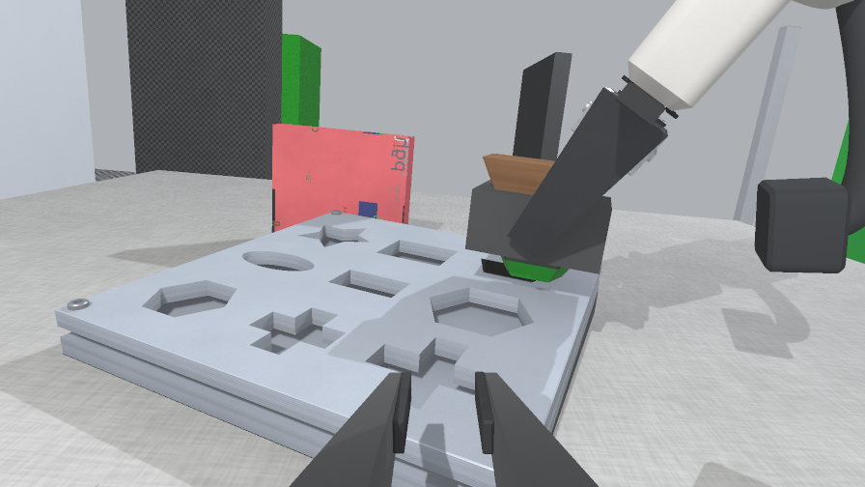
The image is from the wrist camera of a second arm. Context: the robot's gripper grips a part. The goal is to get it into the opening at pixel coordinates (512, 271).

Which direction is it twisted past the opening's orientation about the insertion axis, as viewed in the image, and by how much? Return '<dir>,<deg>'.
counterclockwise,5
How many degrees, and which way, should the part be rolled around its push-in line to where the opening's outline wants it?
5° clockwise.
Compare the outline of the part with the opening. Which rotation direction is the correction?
Clockwise
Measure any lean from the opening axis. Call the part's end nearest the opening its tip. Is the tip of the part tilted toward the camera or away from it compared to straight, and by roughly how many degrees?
Toward the camera, 3°
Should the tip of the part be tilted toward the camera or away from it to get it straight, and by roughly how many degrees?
Away from the camera, 3°
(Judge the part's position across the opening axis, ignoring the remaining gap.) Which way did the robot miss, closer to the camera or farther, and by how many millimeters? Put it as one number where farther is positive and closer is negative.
-16.8 mm
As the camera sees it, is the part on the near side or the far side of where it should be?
the near side
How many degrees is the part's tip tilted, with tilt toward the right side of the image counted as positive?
-2°
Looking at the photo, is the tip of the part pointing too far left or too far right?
It's pointing too far left.
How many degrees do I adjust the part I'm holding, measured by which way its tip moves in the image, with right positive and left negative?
2°
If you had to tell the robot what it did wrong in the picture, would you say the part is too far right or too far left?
I'd say it's too far right.
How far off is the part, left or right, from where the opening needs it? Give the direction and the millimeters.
9.2 mm right
